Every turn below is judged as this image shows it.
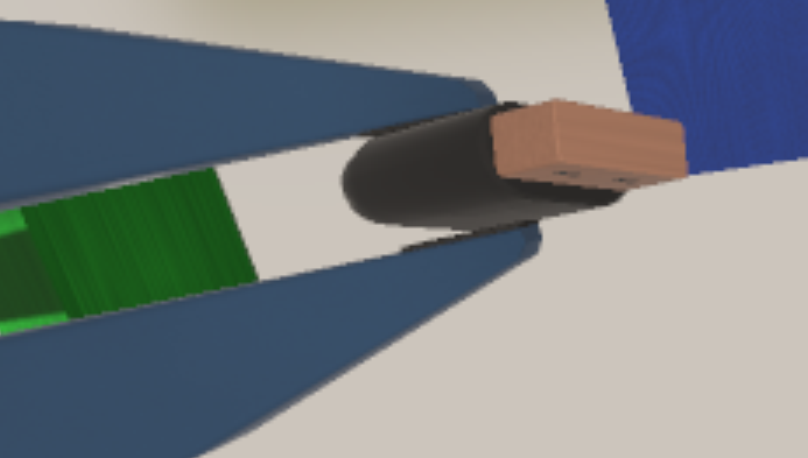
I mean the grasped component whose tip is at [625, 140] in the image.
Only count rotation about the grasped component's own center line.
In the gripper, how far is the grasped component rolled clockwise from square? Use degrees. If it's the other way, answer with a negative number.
15
